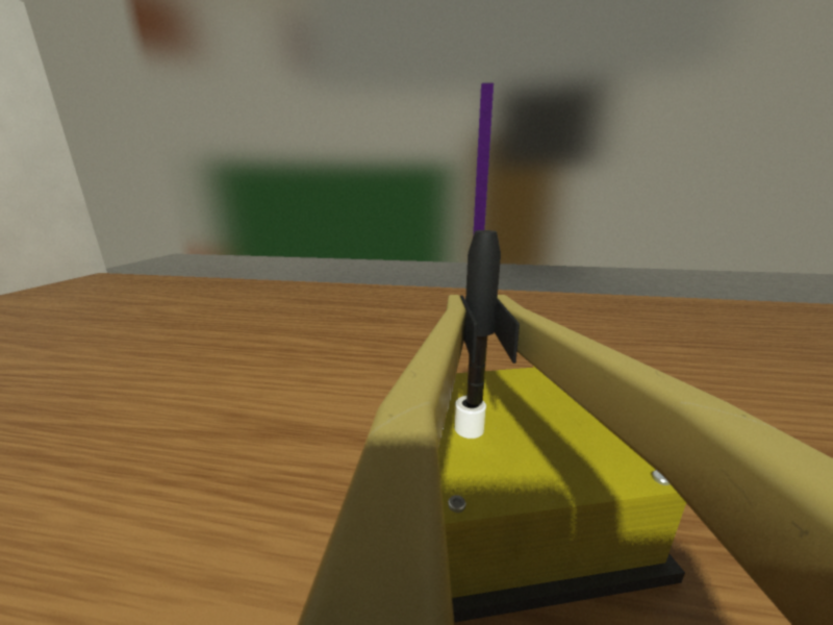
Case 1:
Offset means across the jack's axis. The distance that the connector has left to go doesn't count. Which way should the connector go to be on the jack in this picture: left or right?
left
